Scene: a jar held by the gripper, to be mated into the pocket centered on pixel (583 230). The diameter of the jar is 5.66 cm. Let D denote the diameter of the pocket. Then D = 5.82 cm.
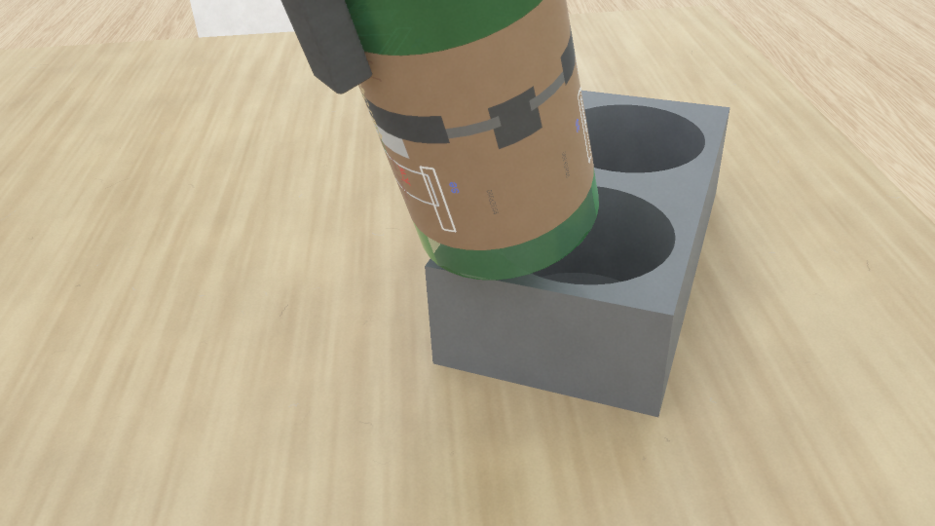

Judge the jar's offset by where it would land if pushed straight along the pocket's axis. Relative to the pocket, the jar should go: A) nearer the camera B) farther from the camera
B
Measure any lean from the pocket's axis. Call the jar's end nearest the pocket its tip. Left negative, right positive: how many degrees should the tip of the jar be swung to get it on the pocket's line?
-11°
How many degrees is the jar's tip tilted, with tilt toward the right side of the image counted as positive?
11°
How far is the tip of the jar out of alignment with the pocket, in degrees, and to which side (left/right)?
11 degrees, right
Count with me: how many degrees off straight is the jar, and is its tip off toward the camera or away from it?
11 degrees, away from the camera.
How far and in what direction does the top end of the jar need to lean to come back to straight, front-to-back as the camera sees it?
11° away from the camera
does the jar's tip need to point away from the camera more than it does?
no
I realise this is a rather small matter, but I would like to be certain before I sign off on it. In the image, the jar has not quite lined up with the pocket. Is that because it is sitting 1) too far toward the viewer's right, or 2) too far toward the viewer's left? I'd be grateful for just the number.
2
